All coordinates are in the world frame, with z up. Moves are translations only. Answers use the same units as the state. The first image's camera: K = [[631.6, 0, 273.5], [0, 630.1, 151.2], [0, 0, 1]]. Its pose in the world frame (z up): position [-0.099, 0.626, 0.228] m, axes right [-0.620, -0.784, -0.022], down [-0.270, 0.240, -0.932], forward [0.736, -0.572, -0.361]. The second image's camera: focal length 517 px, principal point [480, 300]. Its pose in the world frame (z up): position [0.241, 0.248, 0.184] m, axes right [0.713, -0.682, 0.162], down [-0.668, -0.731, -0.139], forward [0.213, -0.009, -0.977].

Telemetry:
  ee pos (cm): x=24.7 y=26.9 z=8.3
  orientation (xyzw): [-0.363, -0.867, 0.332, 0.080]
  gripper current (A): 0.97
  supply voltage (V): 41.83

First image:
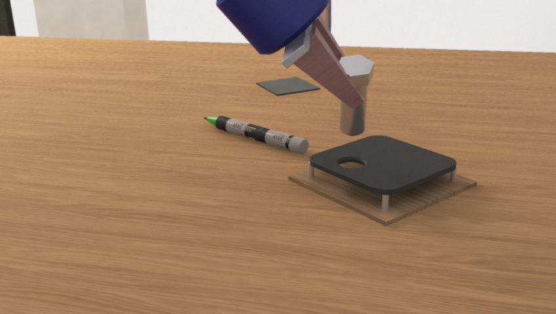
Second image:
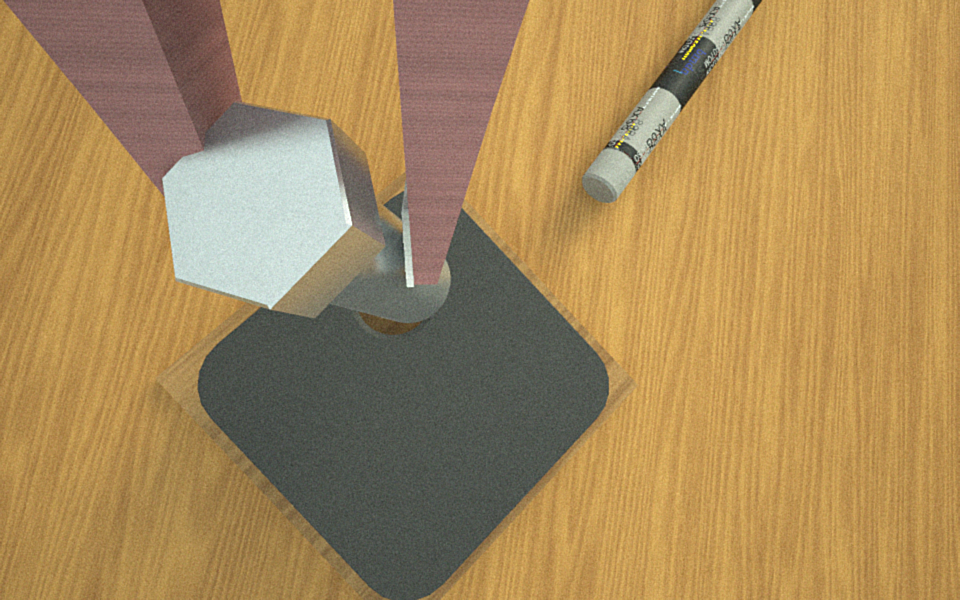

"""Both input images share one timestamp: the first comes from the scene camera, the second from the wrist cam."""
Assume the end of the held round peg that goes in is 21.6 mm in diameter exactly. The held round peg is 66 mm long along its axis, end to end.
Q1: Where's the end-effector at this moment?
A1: x=24.7 y=26.9 z=8.3
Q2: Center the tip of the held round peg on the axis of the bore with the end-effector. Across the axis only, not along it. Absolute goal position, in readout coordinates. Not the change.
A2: x=24.3 y=27.2 z=8.3
